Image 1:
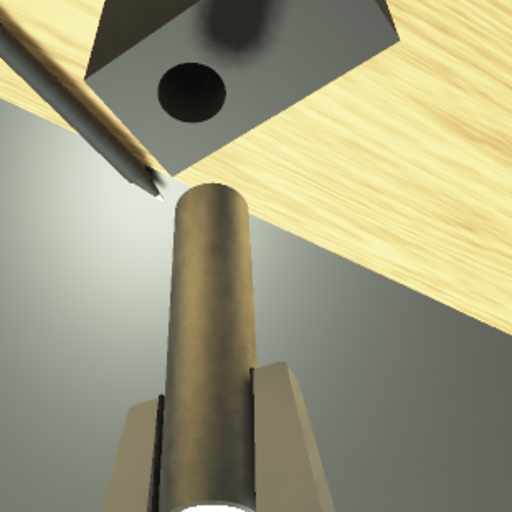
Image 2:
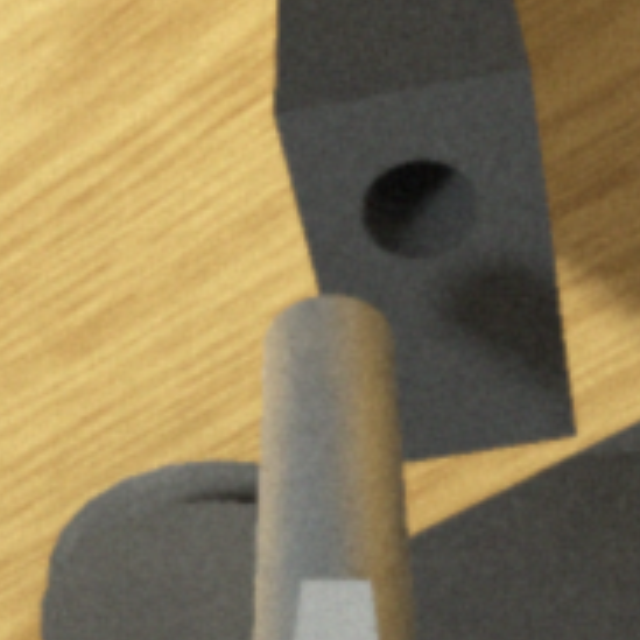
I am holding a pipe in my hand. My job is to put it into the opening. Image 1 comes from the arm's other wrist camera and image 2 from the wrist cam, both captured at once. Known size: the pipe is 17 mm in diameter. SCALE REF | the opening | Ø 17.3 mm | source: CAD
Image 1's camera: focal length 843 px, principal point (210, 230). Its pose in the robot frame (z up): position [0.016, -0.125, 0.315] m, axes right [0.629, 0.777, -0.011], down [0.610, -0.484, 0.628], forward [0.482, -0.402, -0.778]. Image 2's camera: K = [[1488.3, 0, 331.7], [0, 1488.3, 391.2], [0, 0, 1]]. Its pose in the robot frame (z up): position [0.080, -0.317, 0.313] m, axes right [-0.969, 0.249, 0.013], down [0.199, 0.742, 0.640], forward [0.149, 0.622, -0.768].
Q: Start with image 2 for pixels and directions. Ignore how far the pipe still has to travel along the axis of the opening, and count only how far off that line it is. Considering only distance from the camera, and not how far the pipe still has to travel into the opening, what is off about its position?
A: It is too close to the camera
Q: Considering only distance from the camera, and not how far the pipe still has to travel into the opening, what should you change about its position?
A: Move it farther from the camera
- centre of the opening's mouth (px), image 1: (191, 93)
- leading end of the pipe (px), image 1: (211, 212)
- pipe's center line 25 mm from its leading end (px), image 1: (211, 286)
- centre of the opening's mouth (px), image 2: (419, 210)
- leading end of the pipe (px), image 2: (329, 347)
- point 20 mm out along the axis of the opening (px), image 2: (428, 290)
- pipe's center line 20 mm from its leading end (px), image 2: (331, 452)
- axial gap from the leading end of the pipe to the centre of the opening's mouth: 33 mm
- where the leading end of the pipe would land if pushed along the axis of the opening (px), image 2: (326, 209)
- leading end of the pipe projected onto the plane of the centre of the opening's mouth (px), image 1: (213, 136)
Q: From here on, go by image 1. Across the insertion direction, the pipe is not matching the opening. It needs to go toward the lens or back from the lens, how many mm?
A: Toward the lens, 12 mm.
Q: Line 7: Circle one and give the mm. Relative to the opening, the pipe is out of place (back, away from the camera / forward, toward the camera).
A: Back, away from the camera, 12 mm
